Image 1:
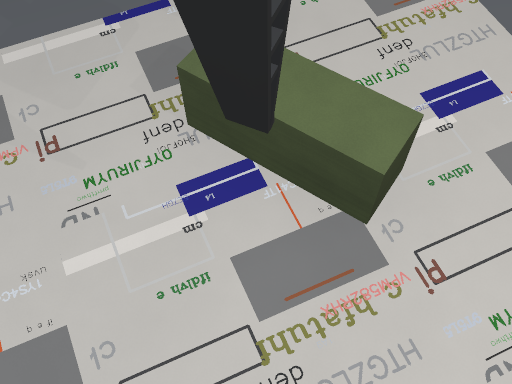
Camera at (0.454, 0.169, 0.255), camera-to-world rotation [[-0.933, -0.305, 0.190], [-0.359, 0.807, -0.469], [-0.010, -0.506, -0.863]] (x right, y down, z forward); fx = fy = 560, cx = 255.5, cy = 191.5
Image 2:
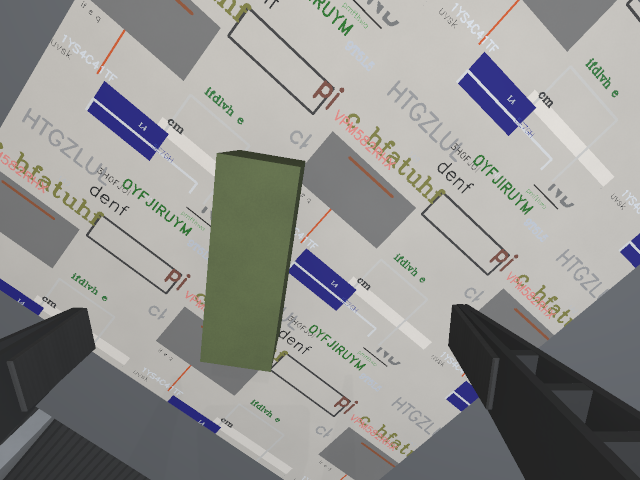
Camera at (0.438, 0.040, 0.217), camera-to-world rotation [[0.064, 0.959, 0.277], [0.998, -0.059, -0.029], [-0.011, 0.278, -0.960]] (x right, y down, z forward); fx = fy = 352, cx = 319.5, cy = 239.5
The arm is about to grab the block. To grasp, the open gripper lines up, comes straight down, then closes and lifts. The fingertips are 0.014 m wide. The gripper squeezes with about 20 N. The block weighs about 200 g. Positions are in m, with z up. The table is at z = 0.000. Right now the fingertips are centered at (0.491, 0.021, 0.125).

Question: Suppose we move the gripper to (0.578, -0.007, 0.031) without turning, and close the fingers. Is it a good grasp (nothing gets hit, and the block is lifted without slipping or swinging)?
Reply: No.
